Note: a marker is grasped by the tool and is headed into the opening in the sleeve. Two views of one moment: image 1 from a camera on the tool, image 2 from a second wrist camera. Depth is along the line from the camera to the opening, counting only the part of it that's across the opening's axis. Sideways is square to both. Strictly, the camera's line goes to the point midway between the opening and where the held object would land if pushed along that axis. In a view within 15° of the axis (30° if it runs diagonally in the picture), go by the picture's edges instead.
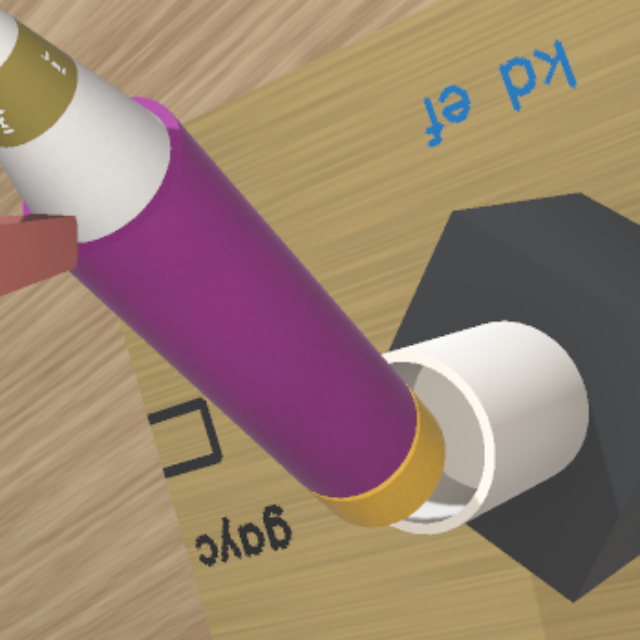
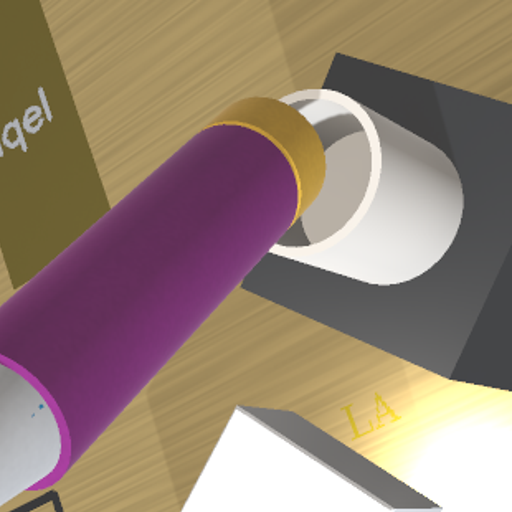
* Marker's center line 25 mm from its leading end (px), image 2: (186, 236)
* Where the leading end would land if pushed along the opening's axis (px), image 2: (298, 169)
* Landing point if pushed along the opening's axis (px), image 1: (415, 448)
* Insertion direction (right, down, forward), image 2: [0.62, 0.00, 0.79]
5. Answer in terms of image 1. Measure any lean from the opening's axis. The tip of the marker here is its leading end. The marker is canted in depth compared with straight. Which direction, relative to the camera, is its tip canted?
Away from the camera
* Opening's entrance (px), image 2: (302, 173)
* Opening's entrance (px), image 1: (410, 442)
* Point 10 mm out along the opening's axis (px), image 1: (372, 457)
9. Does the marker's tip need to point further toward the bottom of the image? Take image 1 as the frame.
No
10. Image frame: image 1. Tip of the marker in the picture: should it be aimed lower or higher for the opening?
higher
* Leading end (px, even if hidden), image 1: (381, 462)
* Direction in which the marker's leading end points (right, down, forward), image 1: [0.49, 0.57, 0.66]
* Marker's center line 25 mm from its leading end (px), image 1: (297, 375)
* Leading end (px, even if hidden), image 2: (268, 156)
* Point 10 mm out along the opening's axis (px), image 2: (269, 158)
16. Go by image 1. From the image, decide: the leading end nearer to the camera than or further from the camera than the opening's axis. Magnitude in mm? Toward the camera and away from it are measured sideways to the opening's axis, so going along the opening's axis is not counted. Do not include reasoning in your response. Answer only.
Nearer, 0.3 mm
